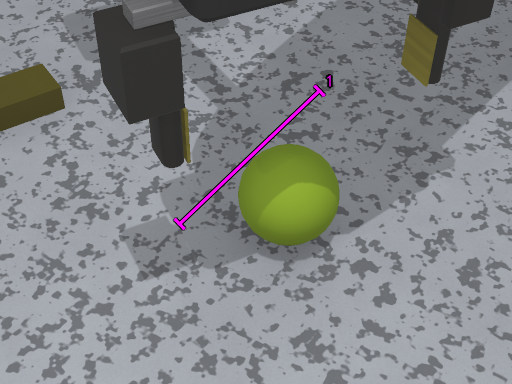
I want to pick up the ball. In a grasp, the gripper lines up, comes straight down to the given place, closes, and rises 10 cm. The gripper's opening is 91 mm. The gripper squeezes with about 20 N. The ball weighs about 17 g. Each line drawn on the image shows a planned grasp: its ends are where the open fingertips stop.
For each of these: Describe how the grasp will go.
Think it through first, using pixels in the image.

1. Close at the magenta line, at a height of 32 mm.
Open fingertips: (179, 223) and (319, 90)
Way in: clear.
The fingers overlap it by 4 mm from their tips.
They meet a corner or a slope.
That's too steep for friction to hold.
Answer: It slips out of the fingers as they lift.
